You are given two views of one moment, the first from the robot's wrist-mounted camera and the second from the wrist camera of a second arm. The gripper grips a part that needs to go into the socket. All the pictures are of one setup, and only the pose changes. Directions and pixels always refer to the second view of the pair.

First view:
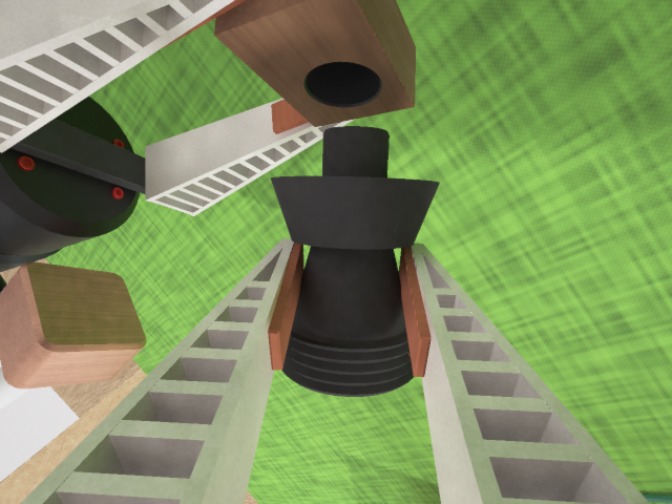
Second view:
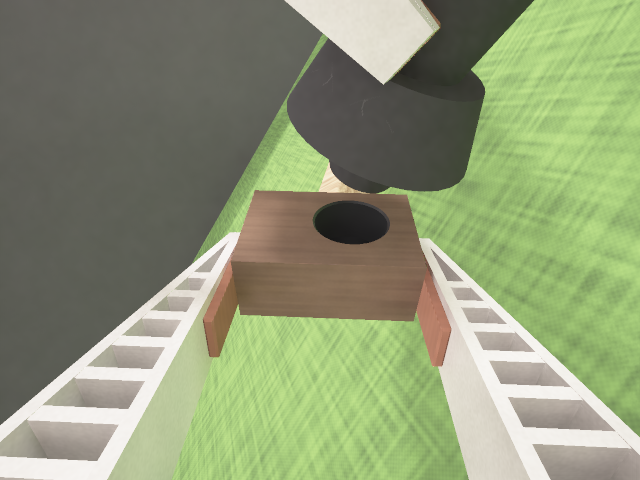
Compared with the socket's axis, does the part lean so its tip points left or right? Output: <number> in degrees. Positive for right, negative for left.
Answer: -16
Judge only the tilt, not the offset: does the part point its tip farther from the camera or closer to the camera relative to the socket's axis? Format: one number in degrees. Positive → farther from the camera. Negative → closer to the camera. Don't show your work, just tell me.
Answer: +6
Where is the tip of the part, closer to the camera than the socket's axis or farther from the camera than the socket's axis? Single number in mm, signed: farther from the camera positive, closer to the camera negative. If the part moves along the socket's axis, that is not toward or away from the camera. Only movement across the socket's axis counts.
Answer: +4.0
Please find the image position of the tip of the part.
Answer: [360, 172]

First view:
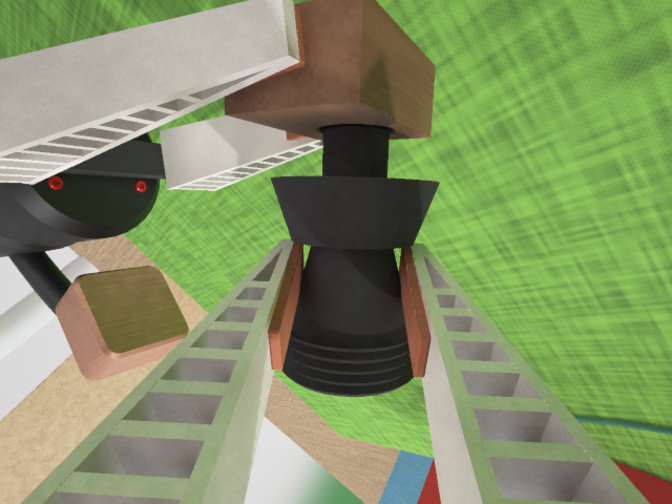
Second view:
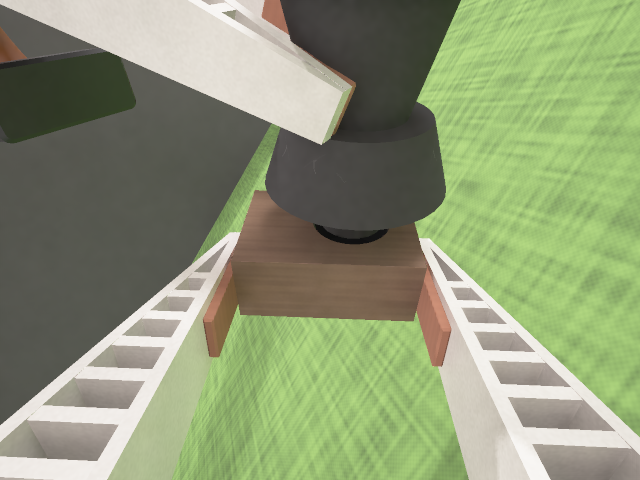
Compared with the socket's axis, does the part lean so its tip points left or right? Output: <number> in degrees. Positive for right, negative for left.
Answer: 0
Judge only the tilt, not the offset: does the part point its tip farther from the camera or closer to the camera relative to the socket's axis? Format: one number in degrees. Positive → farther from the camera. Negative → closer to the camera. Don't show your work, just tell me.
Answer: 0
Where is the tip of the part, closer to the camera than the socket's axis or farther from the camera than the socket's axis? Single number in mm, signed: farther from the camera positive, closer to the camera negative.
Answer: 0.0
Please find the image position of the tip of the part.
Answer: [351, 220]

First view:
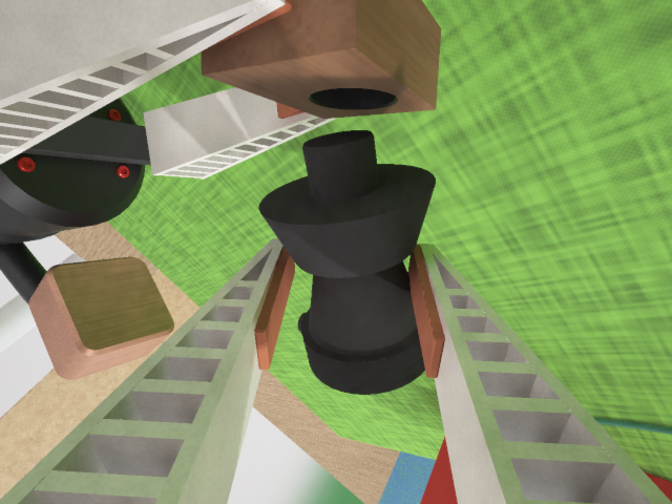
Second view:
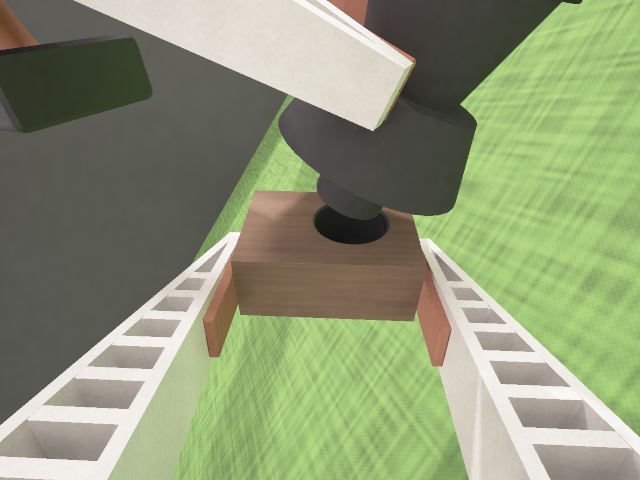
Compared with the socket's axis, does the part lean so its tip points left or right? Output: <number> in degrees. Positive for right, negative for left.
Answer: -21
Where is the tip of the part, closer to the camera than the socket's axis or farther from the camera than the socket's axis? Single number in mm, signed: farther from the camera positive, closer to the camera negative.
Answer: -3.2
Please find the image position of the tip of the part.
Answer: [347, 198]

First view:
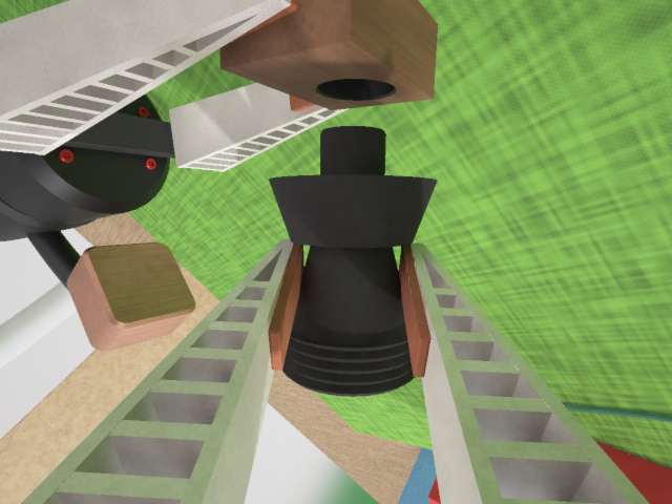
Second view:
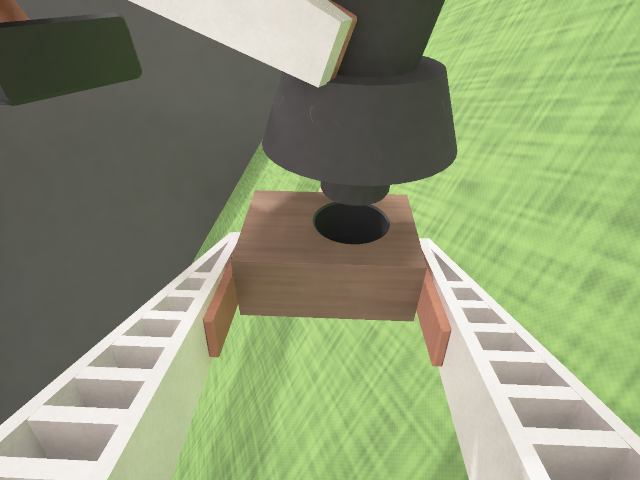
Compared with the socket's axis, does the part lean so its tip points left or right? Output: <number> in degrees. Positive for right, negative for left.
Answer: 0
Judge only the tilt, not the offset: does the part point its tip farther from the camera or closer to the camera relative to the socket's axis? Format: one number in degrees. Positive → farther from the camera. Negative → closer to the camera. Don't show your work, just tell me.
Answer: -1
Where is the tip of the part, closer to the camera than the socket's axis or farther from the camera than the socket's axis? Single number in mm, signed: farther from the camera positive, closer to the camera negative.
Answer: -0.6
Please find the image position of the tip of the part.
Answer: [354, 188]

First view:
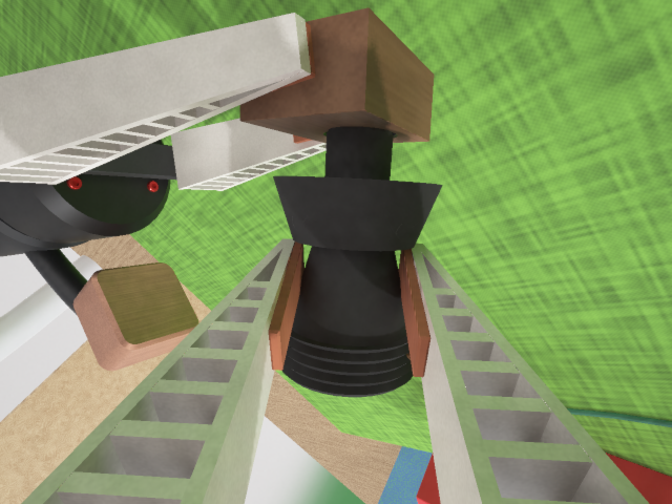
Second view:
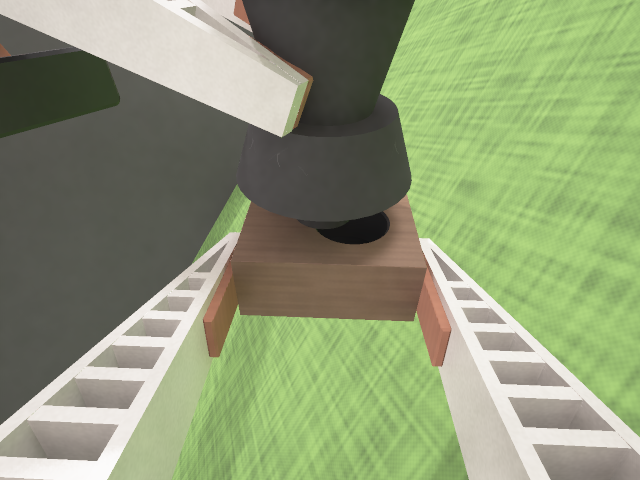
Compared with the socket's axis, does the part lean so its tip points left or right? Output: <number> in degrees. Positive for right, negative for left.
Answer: 0
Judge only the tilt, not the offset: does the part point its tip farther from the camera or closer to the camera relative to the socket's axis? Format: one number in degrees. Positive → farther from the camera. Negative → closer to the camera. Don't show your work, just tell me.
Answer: +2
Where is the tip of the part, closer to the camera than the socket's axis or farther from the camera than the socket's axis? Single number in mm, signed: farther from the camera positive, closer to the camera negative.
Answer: +3.6
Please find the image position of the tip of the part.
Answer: [323, 211]
